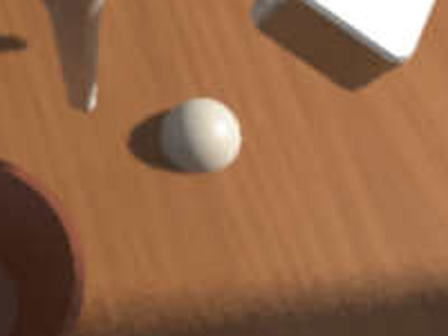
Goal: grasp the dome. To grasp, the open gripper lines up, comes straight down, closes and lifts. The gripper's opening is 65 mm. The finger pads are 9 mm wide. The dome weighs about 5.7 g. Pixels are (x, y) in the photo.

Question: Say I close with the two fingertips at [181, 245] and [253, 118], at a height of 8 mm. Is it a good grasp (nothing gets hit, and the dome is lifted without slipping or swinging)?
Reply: No
